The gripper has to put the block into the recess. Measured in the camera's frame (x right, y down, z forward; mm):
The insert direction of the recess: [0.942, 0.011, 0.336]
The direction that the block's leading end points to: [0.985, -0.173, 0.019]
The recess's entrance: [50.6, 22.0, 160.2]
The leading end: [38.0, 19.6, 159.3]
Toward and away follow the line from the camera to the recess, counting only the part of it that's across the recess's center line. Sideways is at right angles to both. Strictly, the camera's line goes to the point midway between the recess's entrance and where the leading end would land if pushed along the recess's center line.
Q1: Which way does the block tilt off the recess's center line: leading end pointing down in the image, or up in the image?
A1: up
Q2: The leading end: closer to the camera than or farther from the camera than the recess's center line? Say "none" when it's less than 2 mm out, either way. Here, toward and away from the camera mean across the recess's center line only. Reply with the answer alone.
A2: farther
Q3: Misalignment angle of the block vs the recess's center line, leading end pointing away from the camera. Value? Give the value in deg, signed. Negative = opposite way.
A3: -20
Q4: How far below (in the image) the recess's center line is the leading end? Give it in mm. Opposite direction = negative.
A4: -2.8
